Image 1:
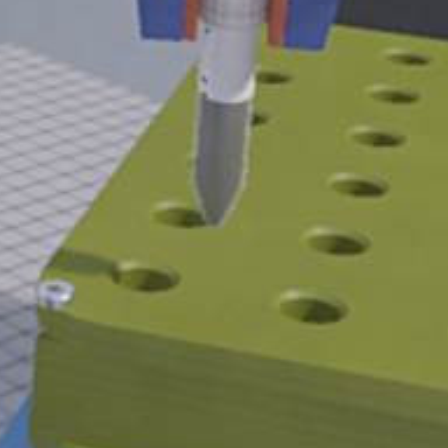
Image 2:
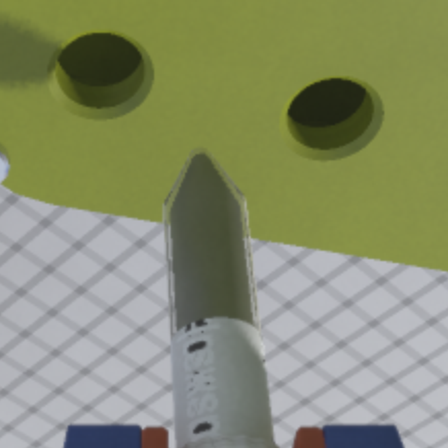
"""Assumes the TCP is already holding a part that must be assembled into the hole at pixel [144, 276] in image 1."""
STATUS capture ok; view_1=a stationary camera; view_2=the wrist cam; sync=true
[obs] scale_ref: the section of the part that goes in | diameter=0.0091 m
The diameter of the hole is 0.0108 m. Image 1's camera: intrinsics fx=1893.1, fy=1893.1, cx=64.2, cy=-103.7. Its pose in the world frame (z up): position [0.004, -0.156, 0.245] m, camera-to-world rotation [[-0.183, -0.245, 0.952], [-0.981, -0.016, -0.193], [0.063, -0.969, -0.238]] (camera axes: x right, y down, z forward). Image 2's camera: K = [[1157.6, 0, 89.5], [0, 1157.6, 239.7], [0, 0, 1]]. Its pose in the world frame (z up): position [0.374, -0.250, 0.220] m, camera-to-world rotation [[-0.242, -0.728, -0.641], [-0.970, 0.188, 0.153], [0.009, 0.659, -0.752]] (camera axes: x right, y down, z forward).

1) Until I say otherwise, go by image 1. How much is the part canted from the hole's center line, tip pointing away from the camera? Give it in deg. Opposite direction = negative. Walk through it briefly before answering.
Tip at x=213, y=226
30 mm back along its center line: x=227, y=70
If it were straight, that would be at x=228, y=60
The difference has a component of 8.4 px toward the camera
At about 1.91 px/mm, that's 8.4 / 1.91 = 4.4 mm
Its rear end leans asin(4.4 / 30) = 8° that way, so its tip points away from the camera
Final answer: 8
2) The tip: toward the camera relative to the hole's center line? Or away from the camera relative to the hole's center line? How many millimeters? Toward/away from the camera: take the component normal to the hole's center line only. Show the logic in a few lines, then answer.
Image 1: tip at x=213, y=226, hole at x=144, y=276
Image 2: tip at x=200, y=154, hole at x=100, y=76
Let g be the gap along the axis, d the offset away from image 1's camera, and s the offset to the right in image 1
s ≈ 11.2 mm
In image 1 it looks 9.3 mm out along the axis: 0.91 g + 0.42 d - 0.01 s = 9.3
In image 2 it looks 9.1 mm out along the axis: 0.55 g - 0.84 d + 0.05 s = 9.1
Solving: g = 11.5 mm, d = -2.6 mm
Final answer: toward, 2.6 mm
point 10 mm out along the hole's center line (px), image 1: x=148, y=222
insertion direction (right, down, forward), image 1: [-0.06, 0.97, 0.24]
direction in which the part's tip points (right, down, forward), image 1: [-0.04, 0.93, 0.38]
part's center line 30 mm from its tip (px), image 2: x=219, y=375
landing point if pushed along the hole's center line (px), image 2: x=192, y=96
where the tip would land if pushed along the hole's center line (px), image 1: x=208, y=289
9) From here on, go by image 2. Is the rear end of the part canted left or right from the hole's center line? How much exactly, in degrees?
left, 1 deg
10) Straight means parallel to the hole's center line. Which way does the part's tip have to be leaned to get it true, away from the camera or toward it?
Away
